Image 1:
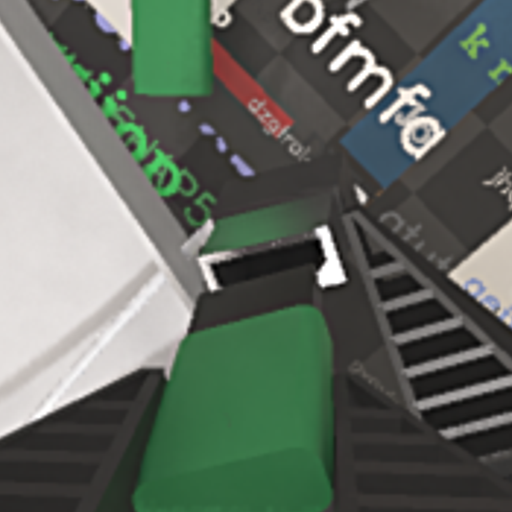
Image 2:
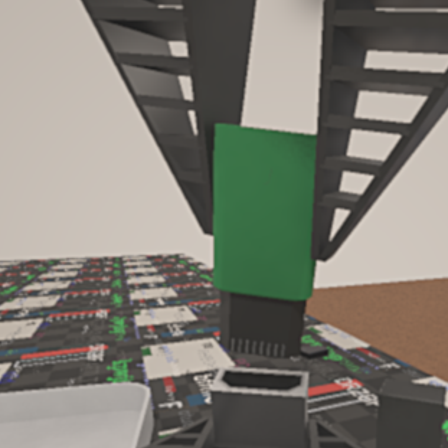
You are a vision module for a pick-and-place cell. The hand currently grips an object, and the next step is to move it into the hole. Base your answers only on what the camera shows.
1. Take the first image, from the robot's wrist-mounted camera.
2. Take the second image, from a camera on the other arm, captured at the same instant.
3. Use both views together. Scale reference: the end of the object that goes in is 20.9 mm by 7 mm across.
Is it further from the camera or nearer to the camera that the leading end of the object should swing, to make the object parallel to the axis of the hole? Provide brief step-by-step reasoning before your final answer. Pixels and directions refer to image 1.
If it were straight, the object would be seen about 30° from end-on
It's seen about 28° from end-on
Its tail end leans 30 - 28 = 2° nearer to the camera, so its leading end points further from the camera
Final answer: nearer

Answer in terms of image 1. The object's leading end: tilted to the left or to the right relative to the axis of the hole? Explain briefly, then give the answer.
Leading end at (262, 295)
50 mm back along its center line: (232, 495)
If it were straight, that would be at (196, 503)
The difference has a component of 31.7 px to the right
At about 8.62 px/mm, that's 31.7 / 8.62 = 3.7 mm
Its tail end leans asin(3.7 / 50) = 4° that way, so its leading end points to the left
Final answer: left

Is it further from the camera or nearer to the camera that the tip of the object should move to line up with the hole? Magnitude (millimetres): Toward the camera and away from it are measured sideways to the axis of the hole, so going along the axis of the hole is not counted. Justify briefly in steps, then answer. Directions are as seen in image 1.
Image 1: leading end at (262, 295), hole at (270, 268)
Image 2: leading end at (259, 348), hole at (260, 380)
Let g be the gap along the axis, d the offset away from image 1's camera, and s the offset to the right in image 1
s ≈ 0.0 mm
In image 1 it looks 4.8 mm out along the axis: 0.47 g + 0.88 d = 4.8
In image 2 it looks 8.2 mm out along the axis: 0.82 g - 0.4 d - 0.4 s = 8.2
Solving: g = 10.0 mm, d = 0.1 mm
Final answer: 0.1 mm nearer

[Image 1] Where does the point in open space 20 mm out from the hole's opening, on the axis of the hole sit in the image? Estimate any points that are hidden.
(252, 325)

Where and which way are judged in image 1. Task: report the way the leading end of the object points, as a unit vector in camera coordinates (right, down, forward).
[0.03, -0.36, 0.93]

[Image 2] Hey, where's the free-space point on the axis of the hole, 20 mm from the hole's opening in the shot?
(258, 313)

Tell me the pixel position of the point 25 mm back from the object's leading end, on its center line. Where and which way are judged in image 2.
(266, 254)

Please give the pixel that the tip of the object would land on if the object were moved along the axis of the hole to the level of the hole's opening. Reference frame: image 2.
(260, 381)

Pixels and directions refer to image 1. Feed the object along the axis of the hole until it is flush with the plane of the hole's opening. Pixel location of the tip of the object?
(270, 269)
